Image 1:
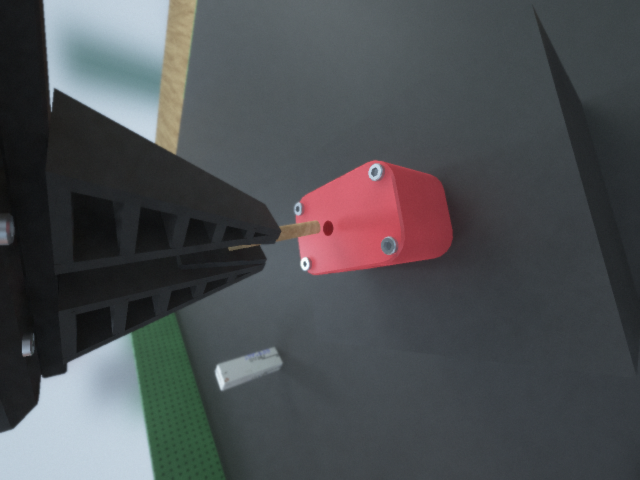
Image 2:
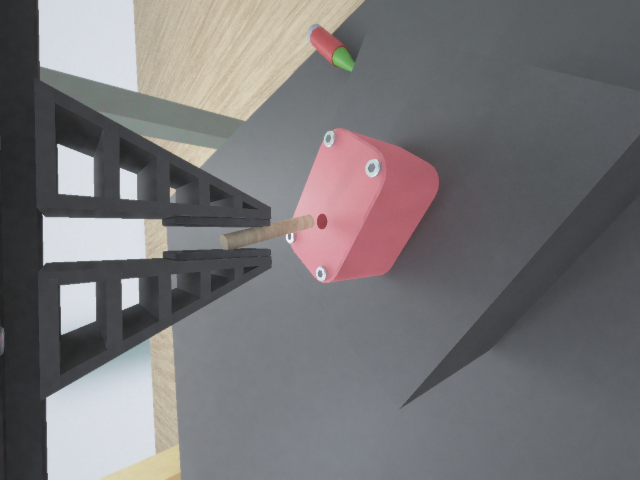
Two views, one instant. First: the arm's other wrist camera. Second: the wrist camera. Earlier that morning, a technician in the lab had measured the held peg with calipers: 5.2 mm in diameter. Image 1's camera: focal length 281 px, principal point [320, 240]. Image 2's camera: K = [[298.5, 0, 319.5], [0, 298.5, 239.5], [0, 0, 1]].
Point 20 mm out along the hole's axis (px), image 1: [286, 227]
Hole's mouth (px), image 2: [321, 221]
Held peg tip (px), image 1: [316, 226]
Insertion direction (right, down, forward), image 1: [0.76, -0.01, 0.65]
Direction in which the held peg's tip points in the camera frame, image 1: [0.83, -0.18, 0.53]
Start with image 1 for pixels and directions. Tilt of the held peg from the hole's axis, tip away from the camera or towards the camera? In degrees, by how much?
Towards, 8°
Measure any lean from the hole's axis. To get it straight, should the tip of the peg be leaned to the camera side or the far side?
Lean it 8° to the far side.
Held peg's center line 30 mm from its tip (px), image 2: [237, 239]
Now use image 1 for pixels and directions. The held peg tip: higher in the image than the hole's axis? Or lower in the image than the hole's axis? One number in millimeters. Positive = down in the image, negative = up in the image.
-1
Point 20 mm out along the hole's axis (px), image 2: [278, 220]
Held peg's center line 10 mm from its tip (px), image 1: [294, 231]
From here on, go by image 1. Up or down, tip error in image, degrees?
Up 10°
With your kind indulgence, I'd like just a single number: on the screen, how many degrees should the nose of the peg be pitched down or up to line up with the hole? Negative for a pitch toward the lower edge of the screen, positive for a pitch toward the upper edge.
-10°
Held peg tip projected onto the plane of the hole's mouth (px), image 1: [327, 227]
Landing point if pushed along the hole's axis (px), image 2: [320, 221]
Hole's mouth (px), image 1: [328, 228]
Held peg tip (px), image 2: [309, 221]
